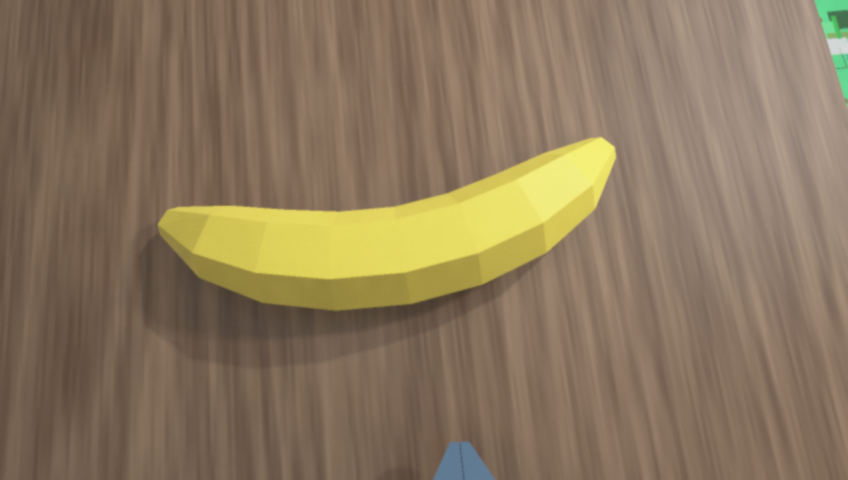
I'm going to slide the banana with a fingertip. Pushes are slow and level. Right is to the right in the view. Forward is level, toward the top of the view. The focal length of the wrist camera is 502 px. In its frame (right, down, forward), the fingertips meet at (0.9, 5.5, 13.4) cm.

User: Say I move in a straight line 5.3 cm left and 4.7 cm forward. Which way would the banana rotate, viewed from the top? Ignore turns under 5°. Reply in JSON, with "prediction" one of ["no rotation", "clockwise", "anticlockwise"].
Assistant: {"prediction": "clockwise"}
